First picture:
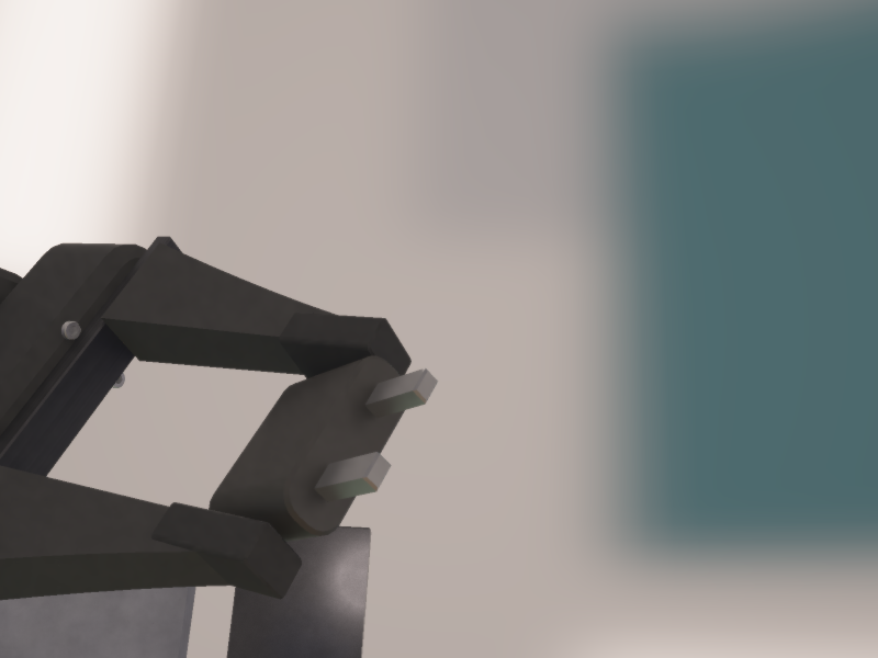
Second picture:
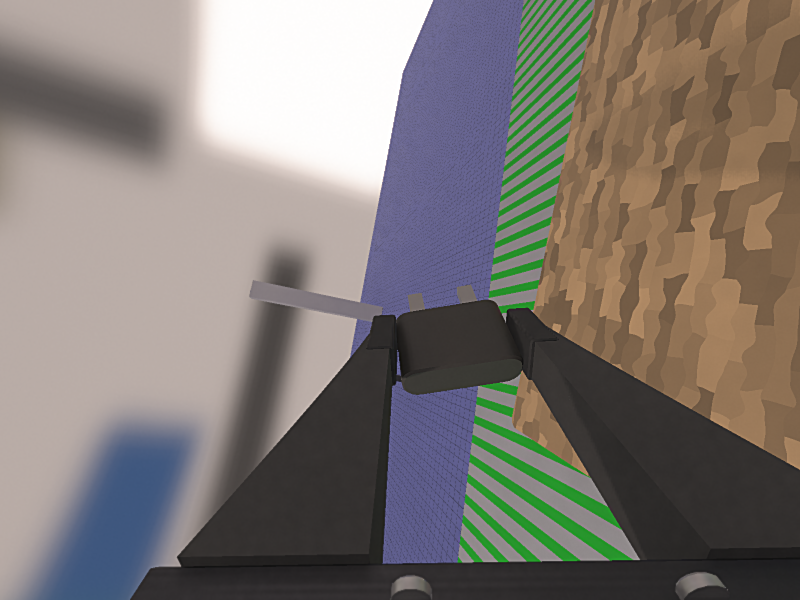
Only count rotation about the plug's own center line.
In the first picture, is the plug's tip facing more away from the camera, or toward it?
toward

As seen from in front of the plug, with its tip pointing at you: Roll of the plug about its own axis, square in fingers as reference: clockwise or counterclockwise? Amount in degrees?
4° clockwise
